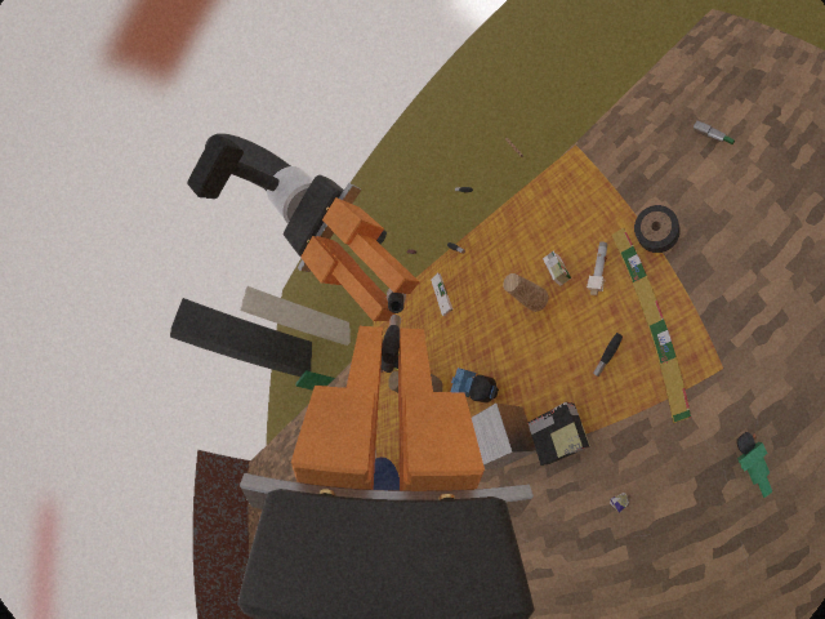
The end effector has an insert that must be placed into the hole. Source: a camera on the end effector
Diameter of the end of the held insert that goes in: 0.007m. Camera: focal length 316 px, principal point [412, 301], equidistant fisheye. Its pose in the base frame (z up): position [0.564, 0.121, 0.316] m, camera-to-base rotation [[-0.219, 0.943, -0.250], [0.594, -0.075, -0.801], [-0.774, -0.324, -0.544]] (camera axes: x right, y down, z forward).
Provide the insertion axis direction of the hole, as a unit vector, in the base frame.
[-0.59, -0.73, -0.34]
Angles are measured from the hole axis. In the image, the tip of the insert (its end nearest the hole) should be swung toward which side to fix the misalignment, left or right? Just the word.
left
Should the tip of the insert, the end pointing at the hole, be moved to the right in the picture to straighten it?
No
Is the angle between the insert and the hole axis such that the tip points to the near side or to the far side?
Near side
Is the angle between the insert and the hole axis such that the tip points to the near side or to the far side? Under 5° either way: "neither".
neither
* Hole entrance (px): [396, 306]
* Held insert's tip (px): [395, 319]
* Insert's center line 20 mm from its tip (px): [392, 335]
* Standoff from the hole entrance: 20.2 mm
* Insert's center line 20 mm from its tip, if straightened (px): [395, 334]
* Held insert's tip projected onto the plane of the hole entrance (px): [396, 306]
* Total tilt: 6°
